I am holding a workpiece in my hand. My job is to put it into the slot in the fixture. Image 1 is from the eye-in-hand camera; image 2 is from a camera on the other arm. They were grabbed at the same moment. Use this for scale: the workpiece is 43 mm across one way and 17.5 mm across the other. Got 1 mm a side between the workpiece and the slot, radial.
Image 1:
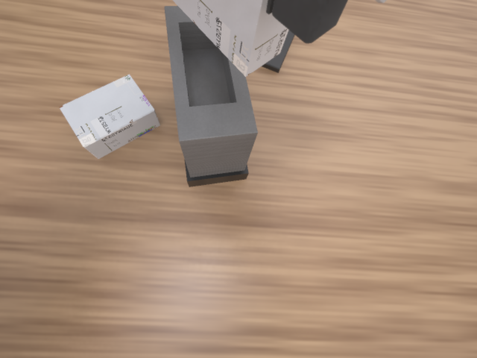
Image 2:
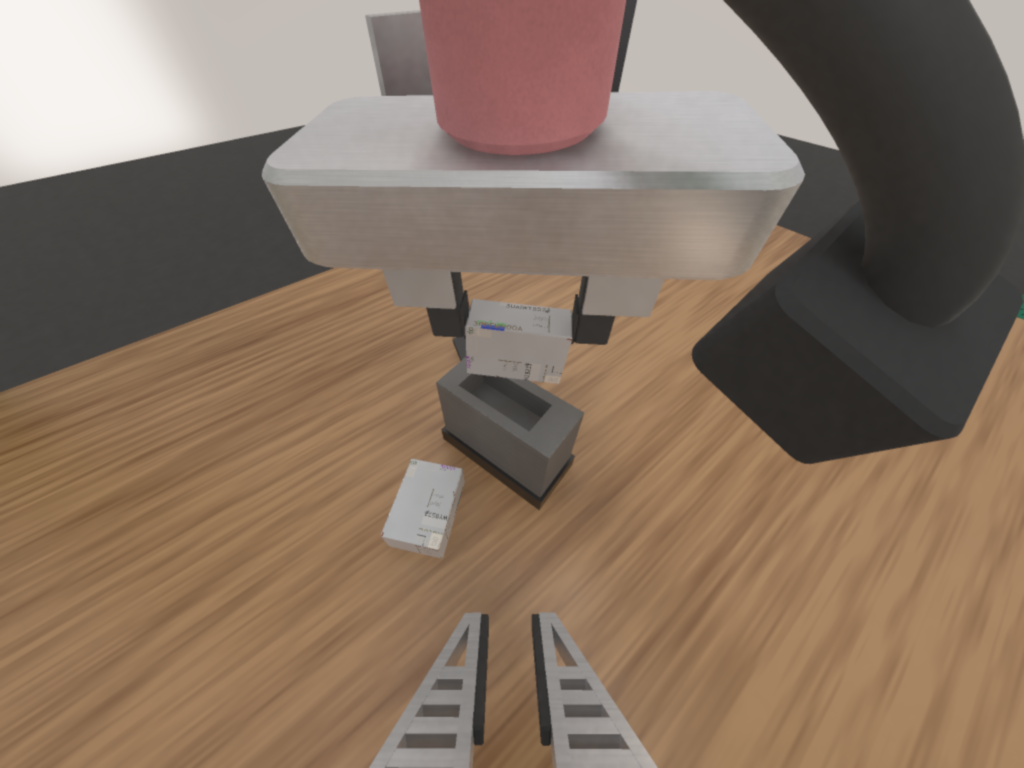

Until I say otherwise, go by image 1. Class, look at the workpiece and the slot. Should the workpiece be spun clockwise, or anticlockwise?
clockwise
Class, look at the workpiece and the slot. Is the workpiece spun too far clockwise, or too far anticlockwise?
anticlockwise
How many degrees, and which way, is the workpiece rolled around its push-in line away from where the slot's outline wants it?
32° counterclockwise.
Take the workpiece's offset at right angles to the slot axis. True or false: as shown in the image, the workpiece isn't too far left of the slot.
True
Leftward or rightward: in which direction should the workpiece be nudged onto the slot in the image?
Leftward
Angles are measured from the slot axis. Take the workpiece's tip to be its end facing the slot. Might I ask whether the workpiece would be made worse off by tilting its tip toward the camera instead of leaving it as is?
No
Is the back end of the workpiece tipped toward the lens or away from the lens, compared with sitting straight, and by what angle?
Toward the lens, 3°
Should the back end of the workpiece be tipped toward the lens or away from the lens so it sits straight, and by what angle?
Away from the lens, 3°
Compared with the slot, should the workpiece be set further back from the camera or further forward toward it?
Further forward
